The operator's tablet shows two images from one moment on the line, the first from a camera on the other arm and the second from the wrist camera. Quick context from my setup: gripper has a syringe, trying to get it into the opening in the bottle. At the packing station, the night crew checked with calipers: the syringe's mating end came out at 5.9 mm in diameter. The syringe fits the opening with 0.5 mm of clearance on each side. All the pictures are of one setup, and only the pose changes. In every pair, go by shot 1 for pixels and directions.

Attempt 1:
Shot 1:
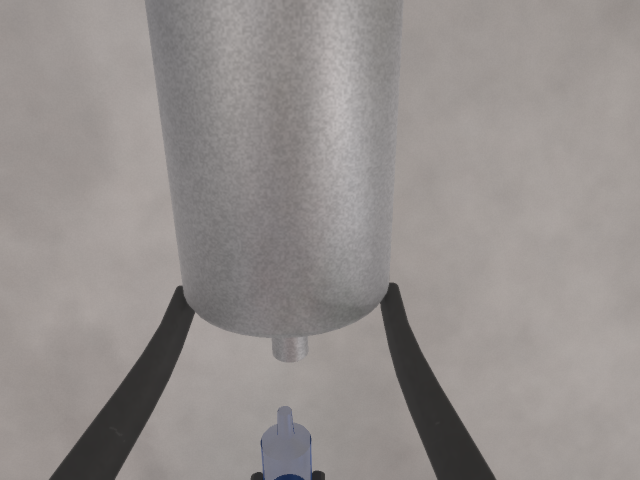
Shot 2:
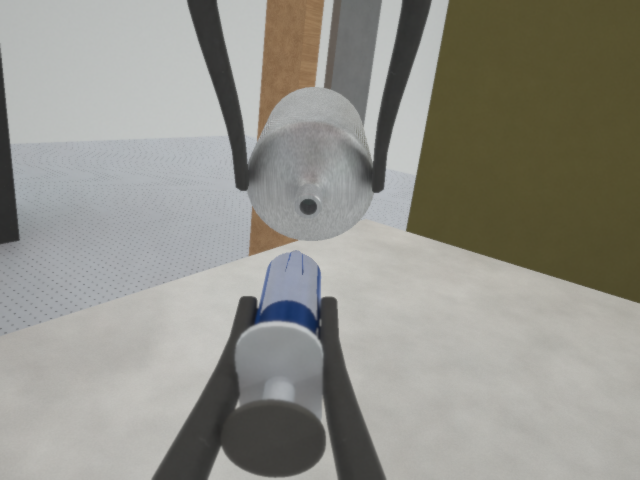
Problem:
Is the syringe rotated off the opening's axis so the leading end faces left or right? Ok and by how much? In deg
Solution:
0°
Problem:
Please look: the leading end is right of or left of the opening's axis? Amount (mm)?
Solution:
Left, 2.6 mm
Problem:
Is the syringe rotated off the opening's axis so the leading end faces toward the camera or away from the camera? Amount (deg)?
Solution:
0°
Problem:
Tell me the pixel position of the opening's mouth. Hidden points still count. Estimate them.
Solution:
(290, 352)
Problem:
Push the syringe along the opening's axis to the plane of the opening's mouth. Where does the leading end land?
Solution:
(281, 340)

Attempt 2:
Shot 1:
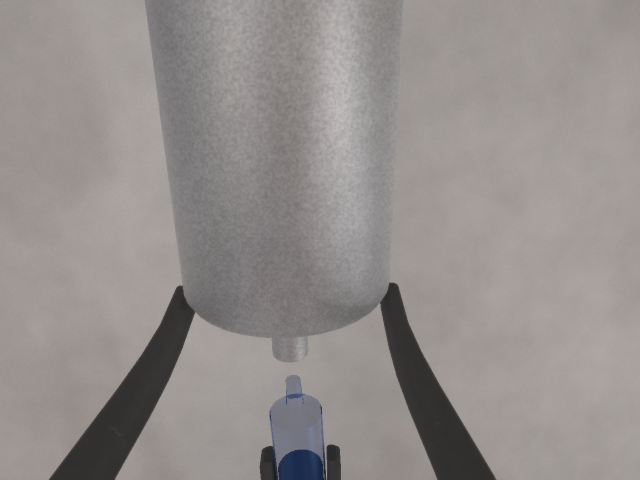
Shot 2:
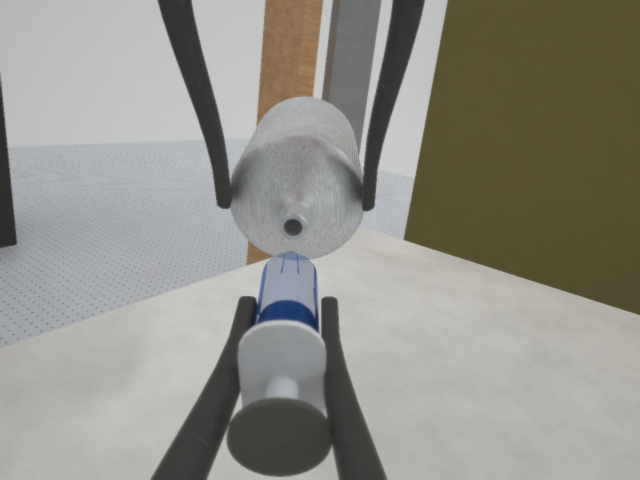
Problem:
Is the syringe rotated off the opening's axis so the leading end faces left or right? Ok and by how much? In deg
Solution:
Left, 2°
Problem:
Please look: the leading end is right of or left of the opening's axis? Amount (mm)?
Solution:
Right, 0.5 mm
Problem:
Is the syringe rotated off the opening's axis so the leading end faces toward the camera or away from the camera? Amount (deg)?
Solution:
0°
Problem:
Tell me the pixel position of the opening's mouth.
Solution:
(290, 352)
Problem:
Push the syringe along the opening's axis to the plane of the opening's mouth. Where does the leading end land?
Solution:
(291, 343)

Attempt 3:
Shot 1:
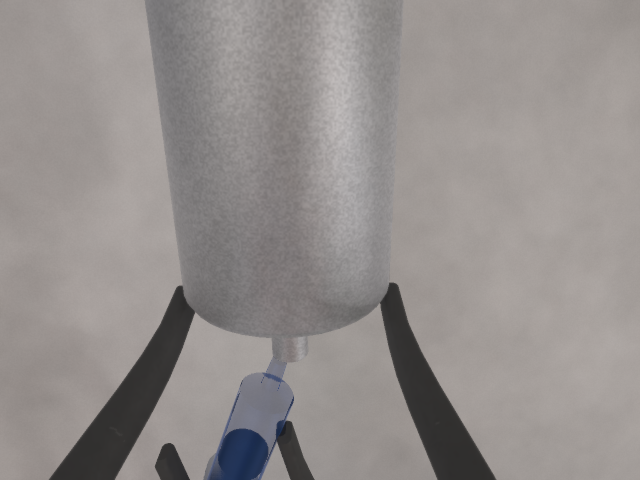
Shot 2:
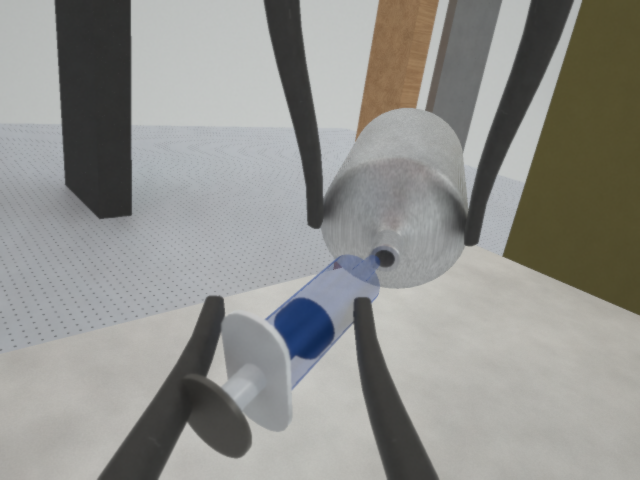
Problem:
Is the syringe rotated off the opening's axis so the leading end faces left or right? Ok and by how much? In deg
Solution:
Right, 20°
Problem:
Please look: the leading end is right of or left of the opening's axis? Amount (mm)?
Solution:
Left, 3.3 mm
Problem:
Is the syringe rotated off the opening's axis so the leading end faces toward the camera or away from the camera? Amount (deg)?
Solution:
Toward, 3°
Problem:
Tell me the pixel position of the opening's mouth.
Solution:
(290, 352)
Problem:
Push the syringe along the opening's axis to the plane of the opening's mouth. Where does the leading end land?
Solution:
(279, 352)

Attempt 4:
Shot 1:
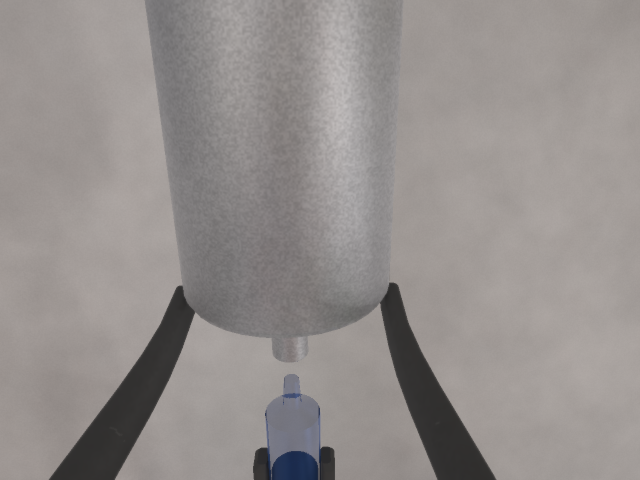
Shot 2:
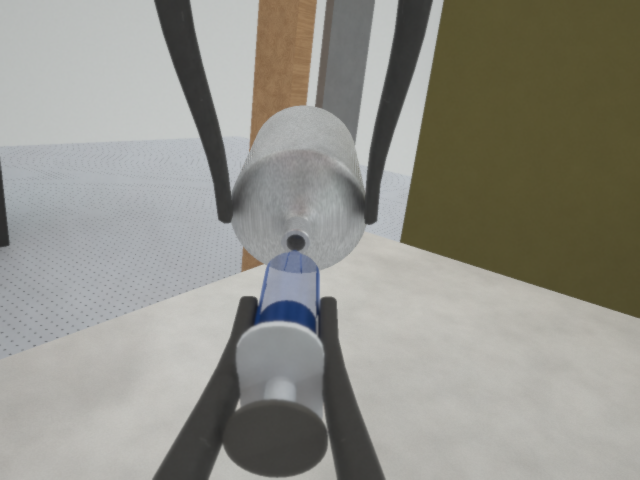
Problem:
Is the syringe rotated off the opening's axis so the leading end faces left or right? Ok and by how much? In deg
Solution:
0°
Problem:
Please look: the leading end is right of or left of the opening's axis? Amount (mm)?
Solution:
0.0 mm
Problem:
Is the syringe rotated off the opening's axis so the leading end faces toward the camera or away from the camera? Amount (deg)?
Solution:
0°
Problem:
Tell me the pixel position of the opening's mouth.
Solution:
(290, 352)
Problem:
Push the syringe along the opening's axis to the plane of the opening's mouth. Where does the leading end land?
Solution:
(290, 352)
